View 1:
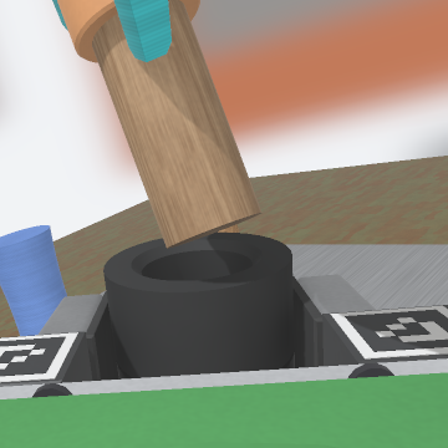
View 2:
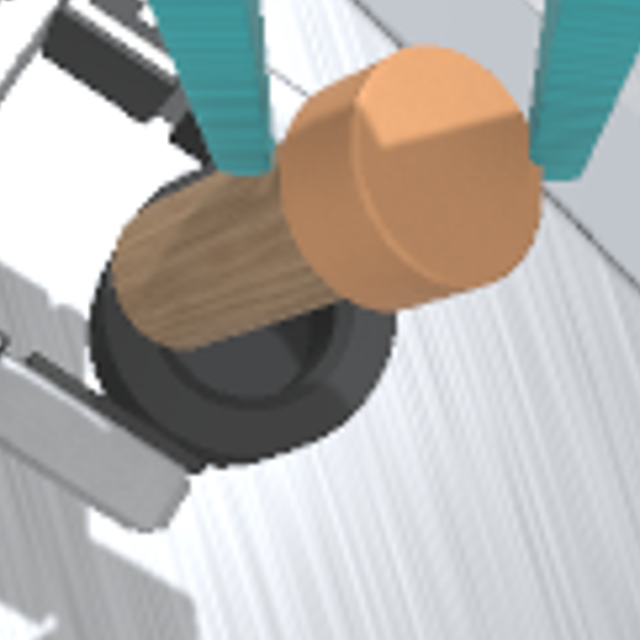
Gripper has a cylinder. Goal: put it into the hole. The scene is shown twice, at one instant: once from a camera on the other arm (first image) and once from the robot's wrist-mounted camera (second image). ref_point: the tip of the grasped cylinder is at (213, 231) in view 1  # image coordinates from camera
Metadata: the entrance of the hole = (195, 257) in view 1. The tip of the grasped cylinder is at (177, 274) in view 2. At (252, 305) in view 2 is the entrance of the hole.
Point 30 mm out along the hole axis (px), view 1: (180, 82)
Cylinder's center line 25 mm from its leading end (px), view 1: (159, 85)
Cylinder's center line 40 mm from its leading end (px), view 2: (410, 181)
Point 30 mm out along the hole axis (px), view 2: (306, 257)
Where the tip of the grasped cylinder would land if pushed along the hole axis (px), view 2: (169, 285)
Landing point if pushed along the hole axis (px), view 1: (216, 272)

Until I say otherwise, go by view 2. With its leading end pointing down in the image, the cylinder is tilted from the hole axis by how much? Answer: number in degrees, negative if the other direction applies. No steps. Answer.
4.0

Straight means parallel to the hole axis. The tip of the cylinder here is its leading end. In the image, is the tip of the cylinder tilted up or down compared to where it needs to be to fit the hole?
down

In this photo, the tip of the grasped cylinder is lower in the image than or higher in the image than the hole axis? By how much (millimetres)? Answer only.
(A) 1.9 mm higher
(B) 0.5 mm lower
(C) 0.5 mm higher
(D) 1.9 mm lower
A

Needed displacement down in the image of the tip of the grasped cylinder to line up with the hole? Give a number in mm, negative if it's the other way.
1.9

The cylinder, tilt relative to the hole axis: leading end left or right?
Left

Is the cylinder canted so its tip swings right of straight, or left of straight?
Left

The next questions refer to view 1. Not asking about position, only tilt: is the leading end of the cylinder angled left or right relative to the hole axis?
Right

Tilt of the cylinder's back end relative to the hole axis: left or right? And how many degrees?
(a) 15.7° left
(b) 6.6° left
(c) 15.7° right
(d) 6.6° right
a
